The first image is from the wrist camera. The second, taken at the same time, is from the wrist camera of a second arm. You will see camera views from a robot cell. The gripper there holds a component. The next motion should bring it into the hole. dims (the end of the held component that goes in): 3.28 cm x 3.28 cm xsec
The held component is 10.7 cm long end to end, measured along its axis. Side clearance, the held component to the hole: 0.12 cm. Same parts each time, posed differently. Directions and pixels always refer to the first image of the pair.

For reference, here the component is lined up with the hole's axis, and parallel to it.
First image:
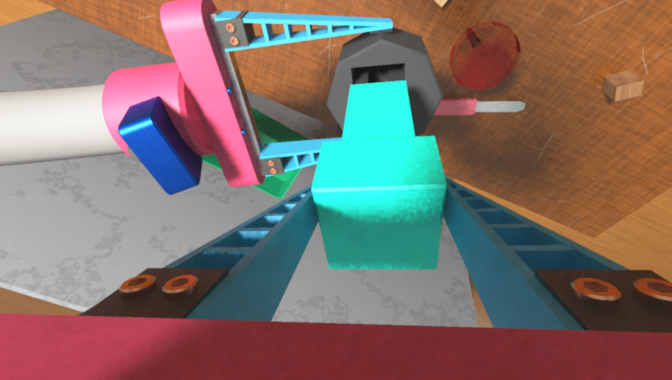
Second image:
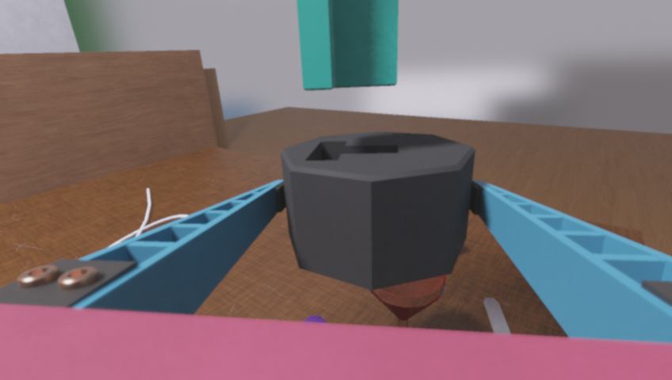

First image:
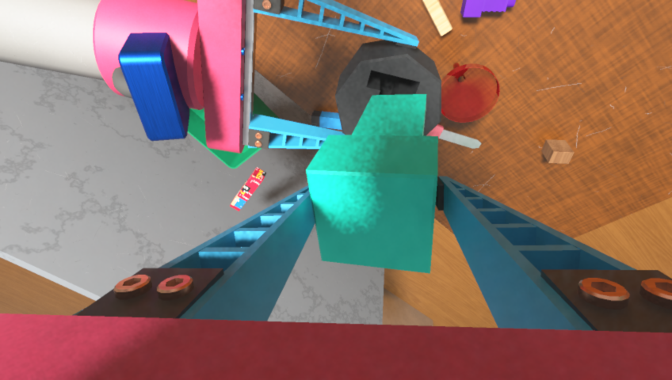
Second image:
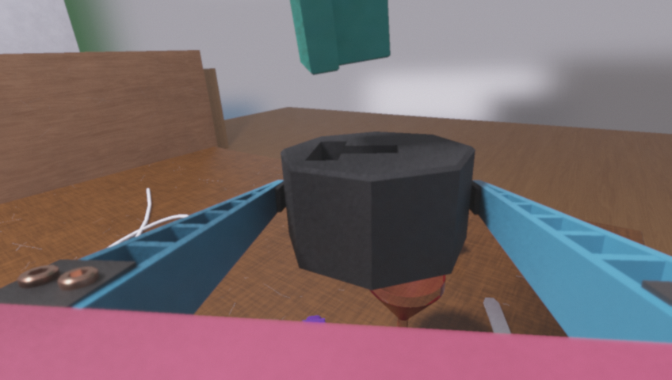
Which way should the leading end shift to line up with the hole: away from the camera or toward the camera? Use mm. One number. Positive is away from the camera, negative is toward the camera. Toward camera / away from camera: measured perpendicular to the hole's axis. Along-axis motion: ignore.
1.0
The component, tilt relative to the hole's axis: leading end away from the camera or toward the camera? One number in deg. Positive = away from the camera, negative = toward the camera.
7
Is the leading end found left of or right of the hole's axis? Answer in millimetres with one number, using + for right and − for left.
6.2
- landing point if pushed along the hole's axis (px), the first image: (396, 96)
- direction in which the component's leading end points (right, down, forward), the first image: [0.25, -0.55, 0.80]
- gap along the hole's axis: 34.0 mm
